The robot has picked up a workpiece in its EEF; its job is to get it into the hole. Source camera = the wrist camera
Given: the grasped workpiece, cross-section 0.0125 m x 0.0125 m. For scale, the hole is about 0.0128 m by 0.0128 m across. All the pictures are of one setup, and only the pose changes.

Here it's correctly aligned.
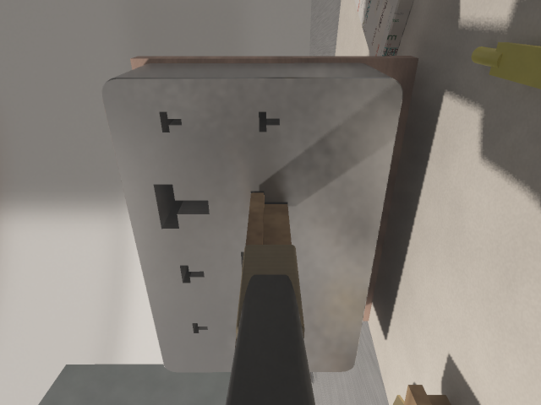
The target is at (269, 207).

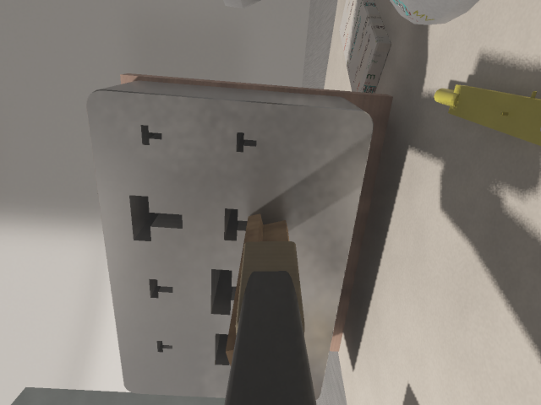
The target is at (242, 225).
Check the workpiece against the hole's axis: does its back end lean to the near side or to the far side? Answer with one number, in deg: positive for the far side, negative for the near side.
-5
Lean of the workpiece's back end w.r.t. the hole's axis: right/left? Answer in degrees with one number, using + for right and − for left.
0
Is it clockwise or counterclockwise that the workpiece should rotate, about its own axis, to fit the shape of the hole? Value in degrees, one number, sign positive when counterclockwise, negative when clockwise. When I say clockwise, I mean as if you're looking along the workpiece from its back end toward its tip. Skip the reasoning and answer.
-18

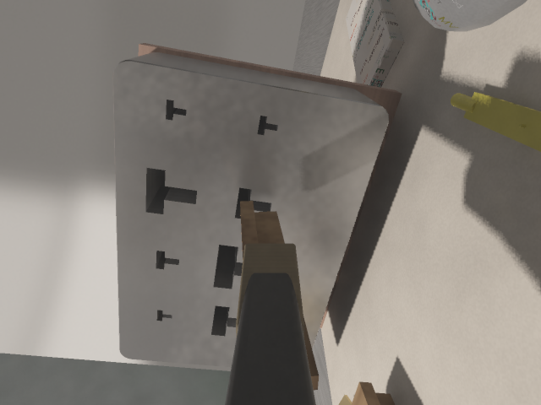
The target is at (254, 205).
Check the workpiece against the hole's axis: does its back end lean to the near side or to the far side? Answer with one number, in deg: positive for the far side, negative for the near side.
-2
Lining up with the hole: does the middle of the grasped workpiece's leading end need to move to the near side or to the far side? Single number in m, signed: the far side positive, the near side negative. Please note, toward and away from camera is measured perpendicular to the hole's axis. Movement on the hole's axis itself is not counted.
0.0001
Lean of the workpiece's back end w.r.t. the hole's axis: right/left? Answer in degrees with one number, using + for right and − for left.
3
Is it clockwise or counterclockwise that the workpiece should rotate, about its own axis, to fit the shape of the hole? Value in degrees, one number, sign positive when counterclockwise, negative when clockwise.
-10

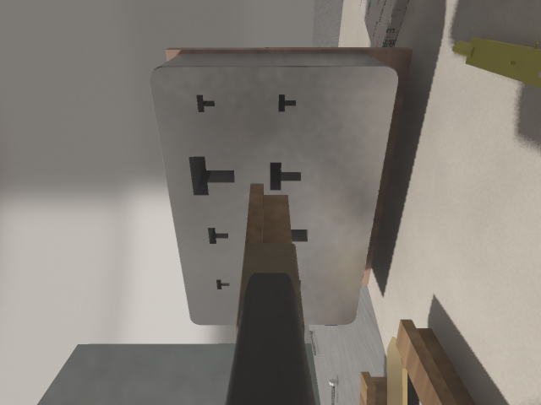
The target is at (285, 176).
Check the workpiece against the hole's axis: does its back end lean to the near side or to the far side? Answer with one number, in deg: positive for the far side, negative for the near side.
3
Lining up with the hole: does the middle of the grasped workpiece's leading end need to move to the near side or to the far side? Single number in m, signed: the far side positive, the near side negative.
0.0048
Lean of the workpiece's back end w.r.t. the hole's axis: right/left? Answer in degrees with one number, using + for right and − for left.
0
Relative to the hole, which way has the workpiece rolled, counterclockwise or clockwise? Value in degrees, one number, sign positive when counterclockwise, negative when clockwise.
0

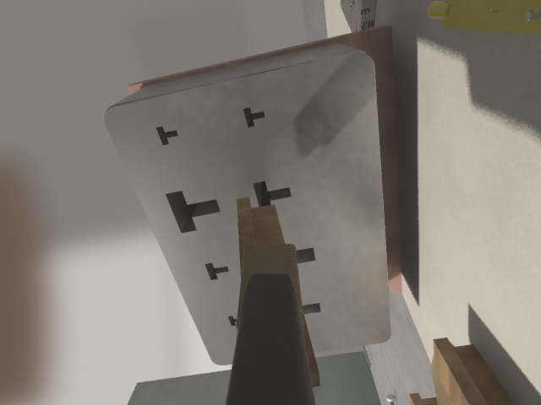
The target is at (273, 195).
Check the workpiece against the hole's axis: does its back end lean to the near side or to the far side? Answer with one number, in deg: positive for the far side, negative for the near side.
-2
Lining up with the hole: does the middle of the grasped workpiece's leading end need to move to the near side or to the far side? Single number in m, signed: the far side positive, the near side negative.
-0.0013
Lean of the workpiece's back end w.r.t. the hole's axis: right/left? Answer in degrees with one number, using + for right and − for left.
6
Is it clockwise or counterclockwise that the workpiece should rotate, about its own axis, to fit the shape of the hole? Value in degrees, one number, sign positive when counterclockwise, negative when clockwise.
5

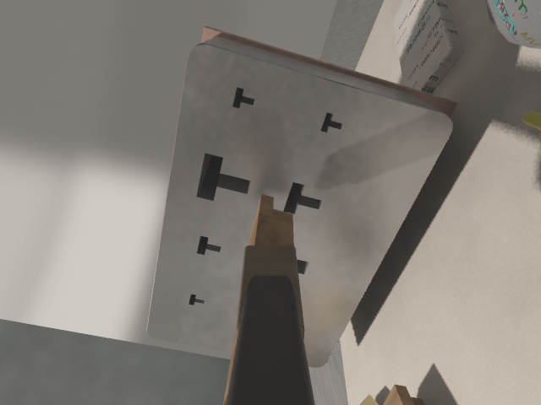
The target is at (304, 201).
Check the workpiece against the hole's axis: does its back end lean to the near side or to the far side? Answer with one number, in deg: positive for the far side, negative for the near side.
-1
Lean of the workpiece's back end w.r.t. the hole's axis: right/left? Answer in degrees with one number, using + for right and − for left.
-2
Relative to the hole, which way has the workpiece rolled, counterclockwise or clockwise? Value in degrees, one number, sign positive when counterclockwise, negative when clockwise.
-1

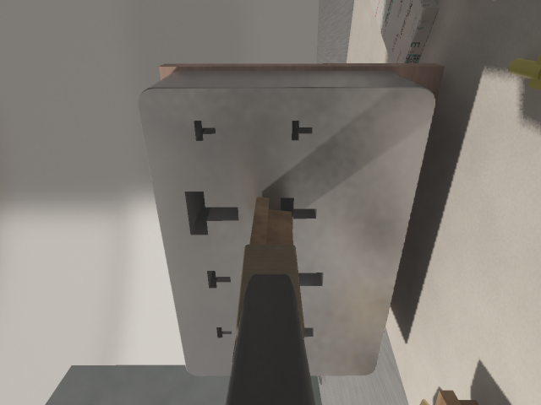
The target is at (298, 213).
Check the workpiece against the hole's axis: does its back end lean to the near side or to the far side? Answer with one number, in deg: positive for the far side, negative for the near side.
-2
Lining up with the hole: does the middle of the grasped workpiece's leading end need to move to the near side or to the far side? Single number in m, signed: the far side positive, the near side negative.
0.0013
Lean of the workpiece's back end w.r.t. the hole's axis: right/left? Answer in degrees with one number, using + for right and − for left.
-2
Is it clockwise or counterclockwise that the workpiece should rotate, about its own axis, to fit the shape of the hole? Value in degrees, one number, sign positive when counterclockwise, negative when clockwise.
6

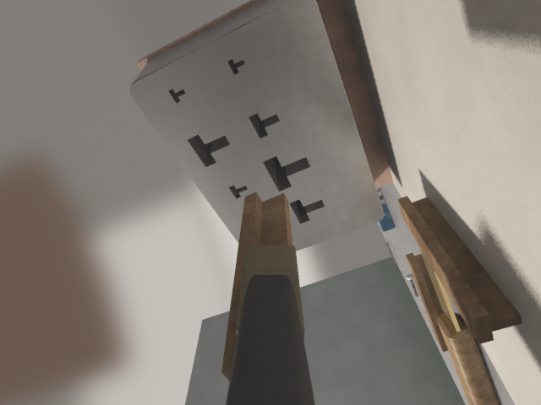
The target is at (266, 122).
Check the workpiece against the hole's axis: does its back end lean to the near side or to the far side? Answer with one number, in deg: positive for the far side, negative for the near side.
-9
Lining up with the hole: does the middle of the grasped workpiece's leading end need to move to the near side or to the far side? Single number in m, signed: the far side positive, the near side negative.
-0.0004
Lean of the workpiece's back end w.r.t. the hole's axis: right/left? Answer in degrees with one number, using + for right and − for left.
-3
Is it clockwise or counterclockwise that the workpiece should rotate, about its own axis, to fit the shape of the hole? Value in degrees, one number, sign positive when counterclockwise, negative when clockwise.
-1
